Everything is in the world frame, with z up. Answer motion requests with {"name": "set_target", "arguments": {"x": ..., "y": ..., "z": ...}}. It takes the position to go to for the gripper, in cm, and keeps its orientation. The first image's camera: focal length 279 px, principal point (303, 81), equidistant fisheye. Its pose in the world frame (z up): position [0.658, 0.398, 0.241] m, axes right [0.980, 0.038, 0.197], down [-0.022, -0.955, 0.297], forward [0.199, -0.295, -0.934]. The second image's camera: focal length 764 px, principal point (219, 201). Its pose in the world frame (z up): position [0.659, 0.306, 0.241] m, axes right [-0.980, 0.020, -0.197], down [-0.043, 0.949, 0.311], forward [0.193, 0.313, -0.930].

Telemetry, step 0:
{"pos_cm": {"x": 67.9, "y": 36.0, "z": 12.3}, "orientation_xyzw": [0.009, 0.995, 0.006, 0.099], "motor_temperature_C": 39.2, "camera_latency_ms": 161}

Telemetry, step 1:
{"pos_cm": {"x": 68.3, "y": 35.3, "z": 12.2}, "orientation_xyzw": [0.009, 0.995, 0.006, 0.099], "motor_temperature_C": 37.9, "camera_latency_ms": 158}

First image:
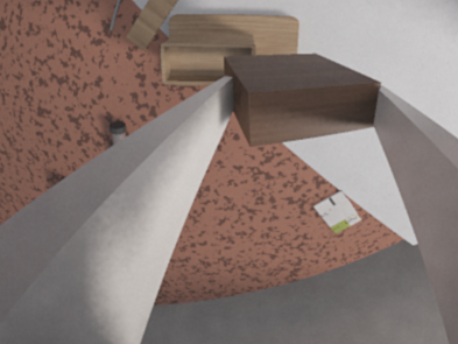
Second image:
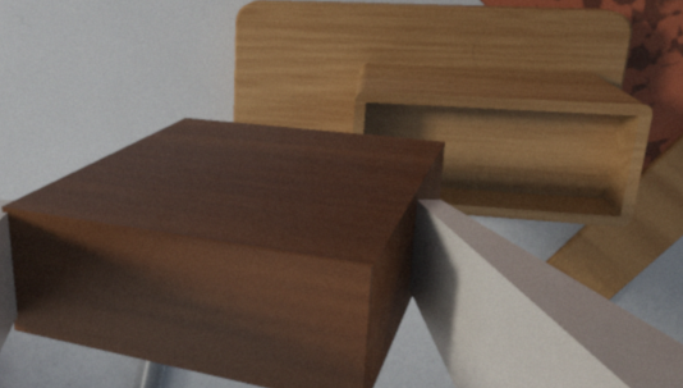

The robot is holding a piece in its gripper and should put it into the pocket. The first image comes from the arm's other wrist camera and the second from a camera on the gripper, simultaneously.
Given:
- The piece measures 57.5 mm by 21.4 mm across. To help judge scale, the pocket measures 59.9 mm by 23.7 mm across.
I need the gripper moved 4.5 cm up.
{"name": "set_target", "arguments": {"x": 68.3, "y": 35.3, "z": 16.7}}

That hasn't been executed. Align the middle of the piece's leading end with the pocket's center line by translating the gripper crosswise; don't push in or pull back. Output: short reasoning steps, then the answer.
Now at {"x": 68.3, "y": 35.3, "z": 12.2}
Move by {"x": -4.2, "y": 0.0, "z": 0.0}
x: 68.3 - 4.2 = 64.1
y: 35.3 + 0.0 = 35.3
z: 12.2 + 0.0 = 12.2
=> {"name": "set_target", "arguments": {"x": 64.1, "y": 35.3, "z": 12.2}}

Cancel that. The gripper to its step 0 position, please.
{"name": "set_target", "arguments": {"x": 67.9, "y": 36.0, "z": 12.3}}
